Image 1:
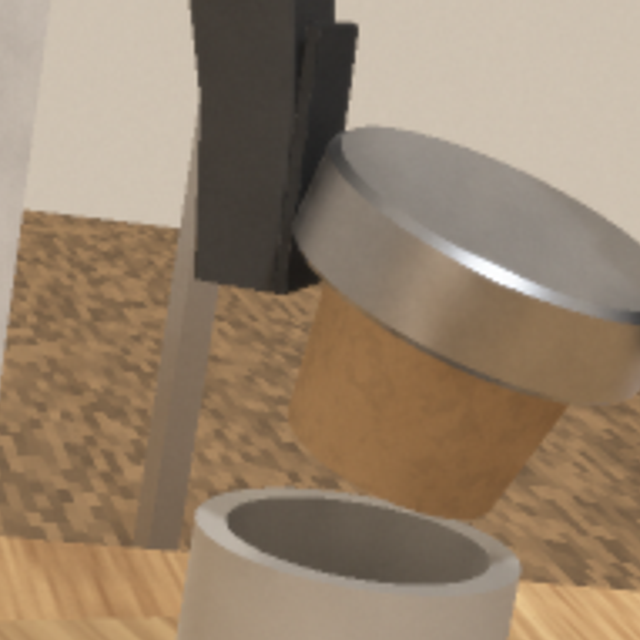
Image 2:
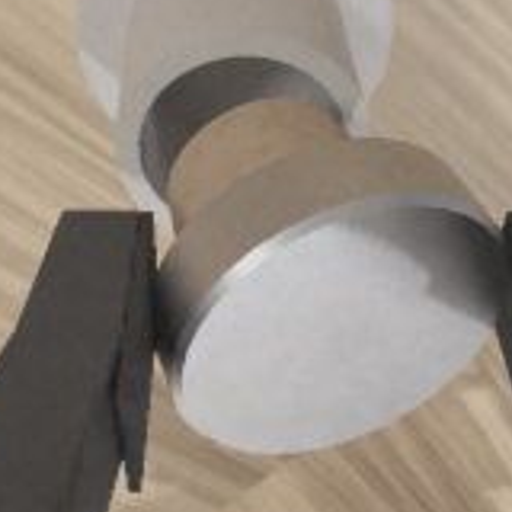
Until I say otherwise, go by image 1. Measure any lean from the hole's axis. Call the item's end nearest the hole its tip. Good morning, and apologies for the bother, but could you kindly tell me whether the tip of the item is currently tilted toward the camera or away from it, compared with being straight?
Away
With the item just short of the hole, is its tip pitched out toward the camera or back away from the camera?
Back away from the camera
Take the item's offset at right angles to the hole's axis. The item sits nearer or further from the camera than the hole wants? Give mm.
Further, 2 mm.
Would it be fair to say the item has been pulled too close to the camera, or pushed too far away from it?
pushed
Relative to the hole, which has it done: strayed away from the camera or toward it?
away
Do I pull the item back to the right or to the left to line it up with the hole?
left
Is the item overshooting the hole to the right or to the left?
right
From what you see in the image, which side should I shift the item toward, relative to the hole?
The left
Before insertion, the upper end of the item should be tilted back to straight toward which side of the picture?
Left
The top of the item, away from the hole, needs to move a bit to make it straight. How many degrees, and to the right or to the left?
15° to the left
